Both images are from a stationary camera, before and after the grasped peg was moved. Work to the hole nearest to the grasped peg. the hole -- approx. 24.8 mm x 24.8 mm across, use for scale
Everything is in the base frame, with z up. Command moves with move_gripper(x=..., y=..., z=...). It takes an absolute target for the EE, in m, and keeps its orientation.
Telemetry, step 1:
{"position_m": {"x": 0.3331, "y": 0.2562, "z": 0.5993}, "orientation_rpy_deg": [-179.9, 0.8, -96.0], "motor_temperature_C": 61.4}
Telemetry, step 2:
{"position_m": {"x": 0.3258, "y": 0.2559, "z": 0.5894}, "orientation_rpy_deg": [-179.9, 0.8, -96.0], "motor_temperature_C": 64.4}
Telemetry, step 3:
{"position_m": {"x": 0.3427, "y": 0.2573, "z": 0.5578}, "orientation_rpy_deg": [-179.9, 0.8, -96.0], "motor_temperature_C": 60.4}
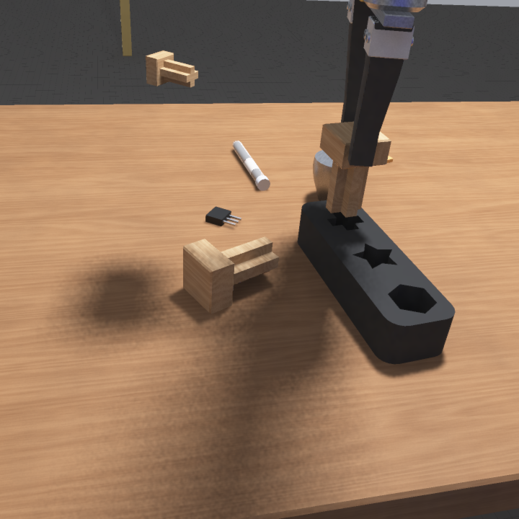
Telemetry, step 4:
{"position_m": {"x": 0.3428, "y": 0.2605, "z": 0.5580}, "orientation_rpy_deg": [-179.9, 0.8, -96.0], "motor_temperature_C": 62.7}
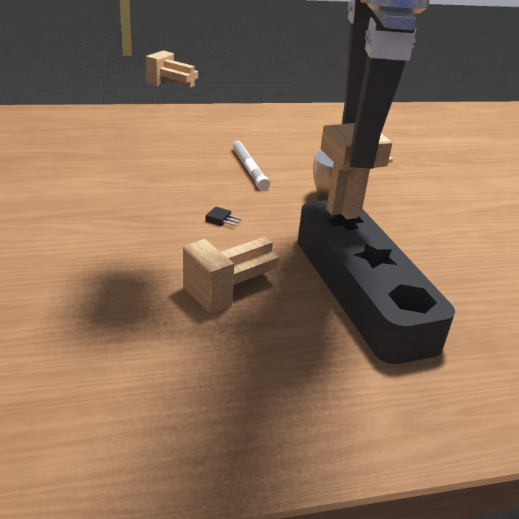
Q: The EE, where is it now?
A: {"x": 0.3428, "y": 0.2605, "z": 0.5580}
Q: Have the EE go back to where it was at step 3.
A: move_gripper(x=0.3427, y=0.2573, z=0.5578)
